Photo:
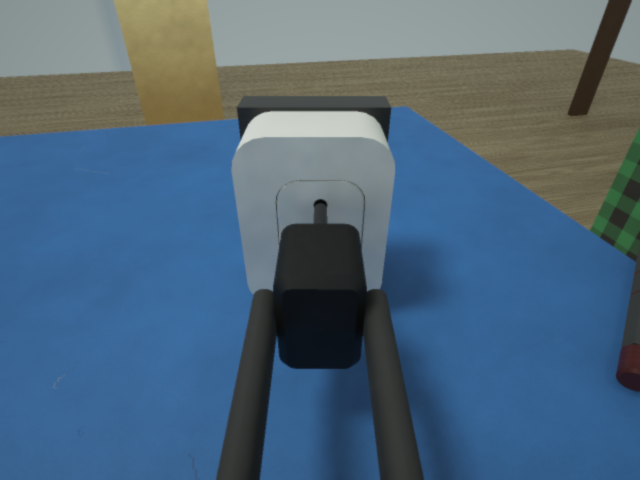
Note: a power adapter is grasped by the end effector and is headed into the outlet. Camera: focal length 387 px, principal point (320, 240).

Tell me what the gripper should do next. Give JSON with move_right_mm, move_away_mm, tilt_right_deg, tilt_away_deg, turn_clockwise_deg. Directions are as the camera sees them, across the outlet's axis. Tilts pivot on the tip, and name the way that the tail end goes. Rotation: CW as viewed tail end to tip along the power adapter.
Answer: {"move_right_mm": 0.0, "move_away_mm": 0.0, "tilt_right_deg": 0, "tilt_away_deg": 0, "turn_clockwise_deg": 0}
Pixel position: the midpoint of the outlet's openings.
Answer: (320, 228)
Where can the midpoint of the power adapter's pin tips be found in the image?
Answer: (320, 232)
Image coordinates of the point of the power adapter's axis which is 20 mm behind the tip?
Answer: (320, 268)
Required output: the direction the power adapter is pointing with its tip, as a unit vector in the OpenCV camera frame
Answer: [0.00, -0.57, 0.82]
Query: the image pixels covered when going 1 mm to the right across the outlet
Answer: 2.8
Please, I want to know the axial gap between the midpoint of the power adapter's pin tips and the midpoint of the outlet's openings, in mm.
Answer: 2.2
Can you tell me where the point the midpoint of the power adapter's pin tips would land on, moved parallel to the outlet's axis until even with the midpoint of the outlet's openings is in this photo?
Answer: (320, 228)
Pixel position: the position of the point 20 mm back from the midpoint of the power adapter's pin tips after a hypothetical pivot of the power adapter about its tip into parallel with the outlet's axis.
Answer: (320, 268)
